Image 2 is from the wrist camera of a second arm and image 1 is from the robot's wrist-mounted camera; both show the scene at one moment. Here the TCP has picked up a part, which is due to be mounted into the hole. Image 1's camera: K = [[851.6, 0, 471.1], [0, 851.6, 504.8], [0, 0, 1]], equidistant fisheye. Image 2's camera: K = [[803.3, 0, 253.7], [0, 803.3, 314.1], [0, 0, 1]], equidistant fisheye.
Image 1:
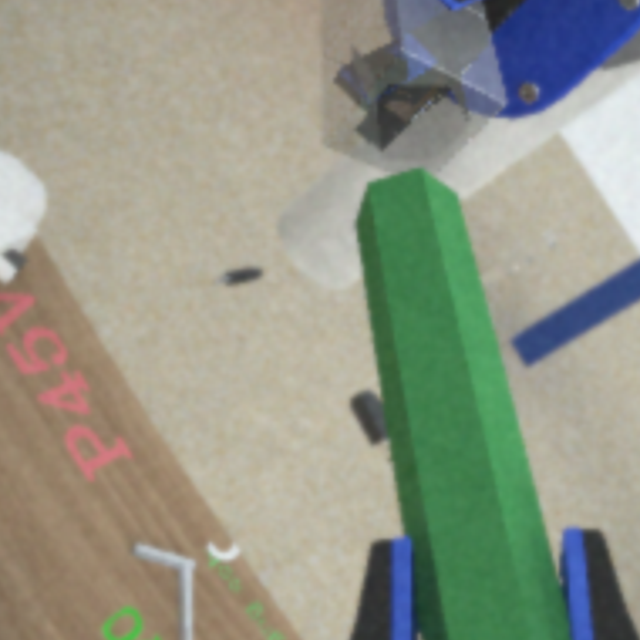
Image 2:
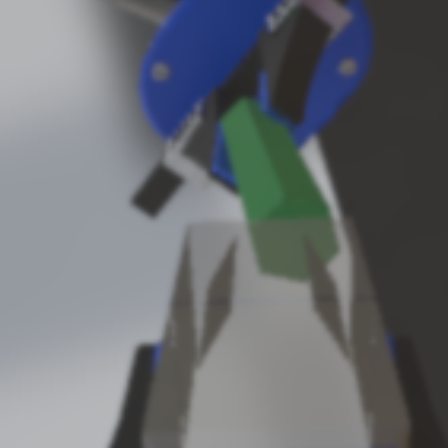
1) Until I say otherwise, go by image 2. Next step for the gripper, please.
Swing the part's tail end 6° right, pivoting on its tip. Twist it 18° clockwise, as seen from its tail end. Shift the part 3.7 mm left. Then slide it straight in.
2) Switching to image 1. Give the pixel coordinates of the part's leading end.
(405, 206)
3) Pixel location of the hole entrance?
(413, 124)
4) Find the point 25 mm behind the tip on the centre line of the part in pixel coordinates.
(433, 339)
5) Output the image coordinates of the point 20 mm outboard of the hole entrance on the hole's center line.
(425, 219)
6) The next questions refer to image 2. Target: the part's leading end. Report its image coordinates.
(295, 241)
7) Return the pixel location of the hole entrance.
(271, 284)
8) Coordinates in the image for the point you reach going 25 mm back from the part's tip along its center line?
(275, 189)
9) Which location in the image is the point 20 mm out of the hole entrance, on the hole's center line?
(270, 229)
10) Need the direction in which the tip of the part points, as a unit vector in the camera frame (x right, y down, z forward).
[0.10, 0.46, -0.88]
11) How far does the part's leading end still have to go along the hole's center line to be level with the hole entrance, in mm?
14.4 mm
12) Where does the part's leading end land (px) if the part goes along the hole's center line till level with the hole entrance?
(299, 282)
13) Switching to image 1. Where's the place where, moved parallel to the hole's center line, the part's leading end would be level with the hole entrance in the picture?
(398, 140)
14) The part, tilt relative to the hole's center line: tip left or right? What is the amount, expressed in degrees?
4° left
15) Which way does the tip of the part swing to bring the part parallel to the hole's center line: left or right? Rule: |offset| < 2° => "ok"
right
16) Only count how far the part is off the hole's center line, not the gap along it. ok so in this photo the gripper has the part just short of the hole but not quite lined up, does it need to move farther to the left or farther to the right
farther to the right
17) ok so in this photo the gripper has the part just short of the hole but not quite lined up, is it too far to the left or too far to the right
too far to the left
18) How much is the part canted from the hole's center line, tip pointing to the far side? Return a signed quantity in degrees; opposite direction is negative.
5
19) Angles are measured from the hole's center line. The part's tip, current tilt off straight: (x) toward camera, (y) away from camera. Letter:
y
